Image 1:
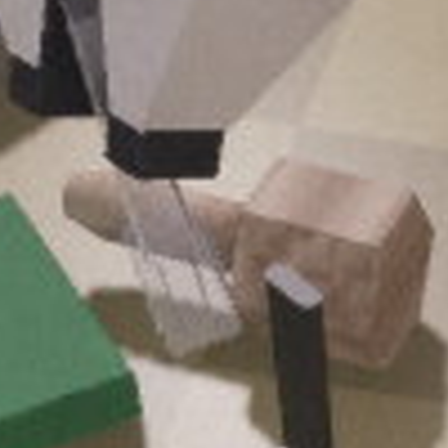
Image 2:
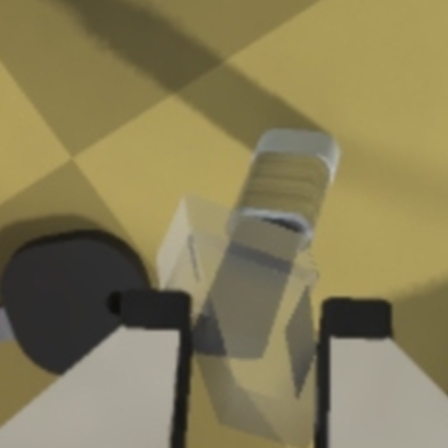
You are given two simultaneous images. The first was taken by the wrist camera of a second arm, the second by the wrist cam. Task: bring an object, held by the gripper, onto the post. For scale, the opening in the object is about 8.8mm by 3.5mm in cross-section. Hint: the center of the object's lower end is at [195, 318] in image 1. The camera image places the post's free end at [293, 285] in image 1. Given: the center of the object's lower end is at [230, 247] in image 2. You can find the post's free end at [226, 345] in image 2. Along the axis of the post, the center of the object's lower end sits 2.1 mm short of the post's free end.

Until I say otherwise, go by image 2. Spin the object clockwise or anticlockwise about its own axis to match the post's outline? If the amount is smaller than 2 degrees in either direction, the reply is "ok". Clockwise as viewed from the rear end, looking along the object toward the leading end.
anticlockwise

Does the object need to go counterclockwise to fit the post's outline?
Yes

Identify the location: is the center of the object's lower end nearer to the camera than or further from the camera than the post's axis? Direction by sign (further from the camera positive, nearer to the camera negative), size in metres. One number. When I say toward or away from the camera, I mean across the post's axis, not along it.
-0.0120

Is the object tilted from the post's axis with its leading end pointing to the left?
yes

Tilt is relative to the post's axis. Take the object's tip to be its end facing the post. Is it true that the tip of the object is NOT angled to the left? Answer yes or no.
no

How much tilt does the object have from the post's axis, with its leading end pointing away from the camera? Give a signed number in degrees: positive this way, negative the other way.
7

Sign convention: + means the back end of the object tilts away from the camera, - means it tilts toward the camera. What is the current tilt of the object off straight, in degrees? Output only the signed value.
-7

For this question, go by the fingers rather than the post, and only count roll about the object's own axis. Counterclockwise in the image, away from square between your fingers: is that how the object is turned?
No
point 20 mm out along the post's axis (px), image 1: [278, 126]
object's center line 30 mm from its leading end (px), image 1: [97, 39]
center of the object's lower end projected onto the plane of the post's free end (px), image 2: [234, 238]
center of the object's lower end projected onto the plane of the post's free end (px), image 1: [197, 333]

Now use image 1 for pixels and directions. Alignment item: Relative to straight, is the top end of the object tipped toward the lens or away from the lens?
The top end is tipped 12° away from the lens.

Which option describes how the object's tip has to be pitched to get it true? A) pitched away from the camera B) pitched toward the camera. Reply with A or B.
A
